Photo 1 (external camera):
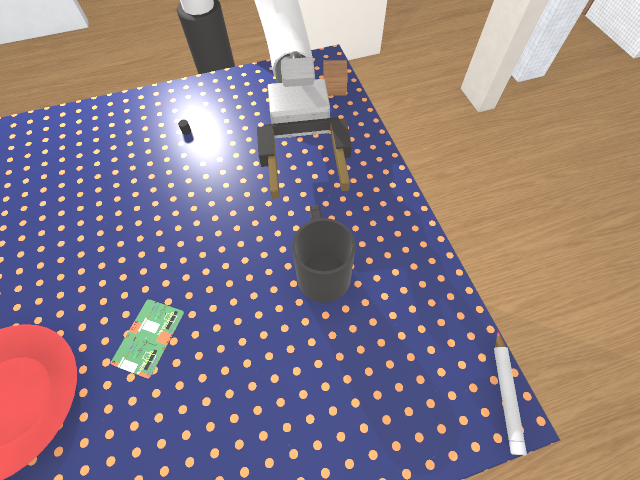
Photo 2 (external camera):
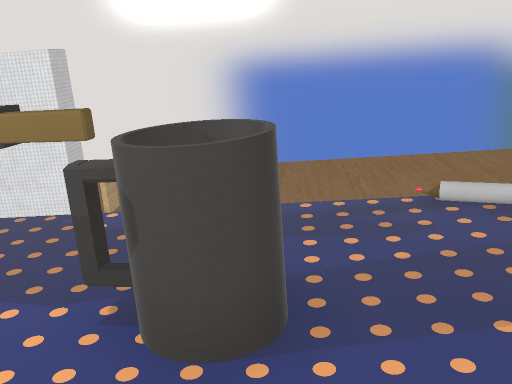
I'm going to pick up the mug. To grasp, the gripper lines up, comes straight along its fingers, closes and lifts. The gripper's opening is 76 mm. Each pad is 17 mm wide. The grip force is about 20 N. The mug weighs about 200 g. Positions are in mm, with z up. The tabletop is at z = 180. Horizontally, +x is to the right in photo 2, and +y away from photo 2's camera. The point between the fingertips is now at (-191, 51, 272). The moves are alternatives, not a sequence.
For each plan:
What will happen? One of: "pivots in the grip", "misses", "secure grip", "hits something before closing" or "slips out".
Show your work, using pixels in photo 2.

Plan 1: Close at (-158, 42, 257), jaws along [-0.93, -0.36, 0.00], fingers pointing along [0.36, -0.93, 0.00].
Open fingertips: (17, 181) and (190, 156)
Their height above the table: 77 mm
Way in: a finger hits the mug at (187, 164).
Answer: hits something before closing

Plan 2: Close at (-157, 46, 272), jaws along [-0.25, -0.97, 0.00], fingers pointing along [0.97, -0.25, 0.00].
Open fingertips: (55, 153) and (145, 122)
Their height above the table: 92 mm
Way in: clear.
Between the pads: nothing. They close 3 mm to the side of it.
Answer: misses
